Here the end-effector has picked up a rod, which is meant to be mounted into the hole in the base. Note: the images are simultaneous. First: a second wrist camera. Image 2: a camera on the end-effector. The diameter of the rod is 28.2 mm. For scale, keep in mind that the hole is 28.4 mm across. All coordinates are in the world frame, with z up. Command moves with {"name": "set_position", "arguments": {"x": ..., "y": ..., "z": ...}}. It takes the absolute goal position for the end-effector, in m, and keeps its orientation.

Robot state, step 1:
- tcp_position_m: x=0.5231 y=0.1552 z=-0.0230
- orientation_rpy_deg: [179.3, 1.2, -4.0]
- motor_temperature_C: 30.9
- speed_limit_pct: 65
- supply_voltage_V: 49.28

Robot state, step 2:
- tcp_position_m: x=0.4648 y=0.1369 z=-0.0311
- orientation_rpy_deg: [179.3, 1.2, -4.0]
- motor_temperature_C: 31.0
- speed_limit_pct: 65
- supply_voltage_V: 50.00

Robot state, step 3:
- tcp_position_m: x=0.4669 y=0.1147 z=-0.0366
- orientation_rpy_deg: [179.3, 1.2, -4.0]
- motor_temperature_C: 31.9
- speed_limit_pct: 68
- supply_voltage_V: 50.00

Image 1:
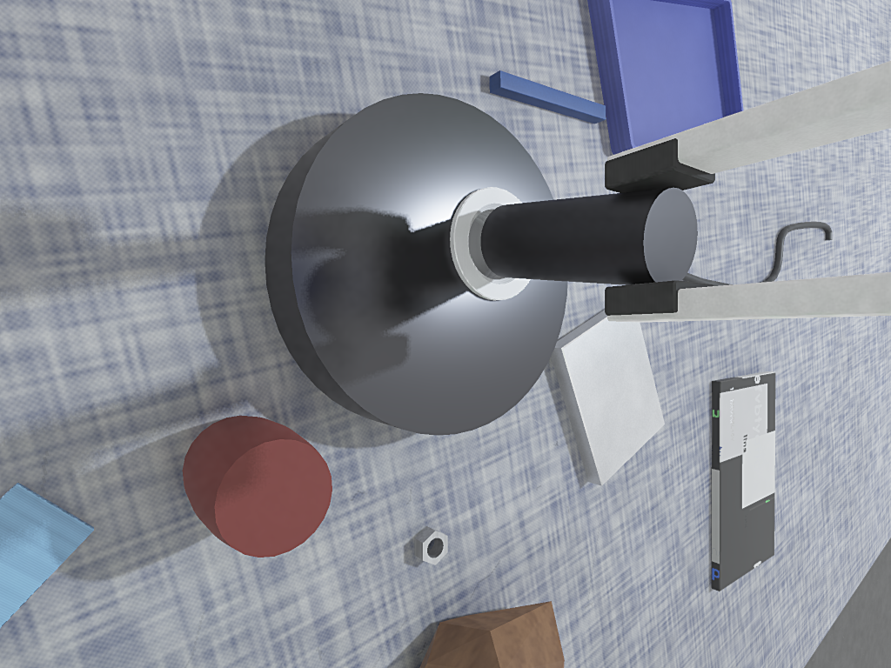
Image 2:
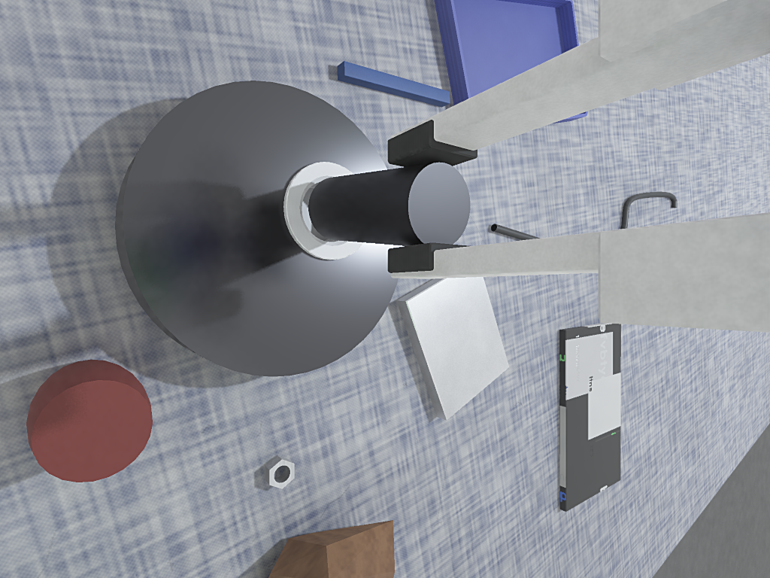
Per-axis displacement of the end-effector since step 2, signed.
x=0.0021 y=-0.0222 z=-0.0055
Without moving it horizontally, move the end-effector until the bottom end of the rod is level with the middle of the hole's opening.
{"name": "set_position", "arguments": {"x": 0.4669, "y": 0.1147, "z": -0.0435}}
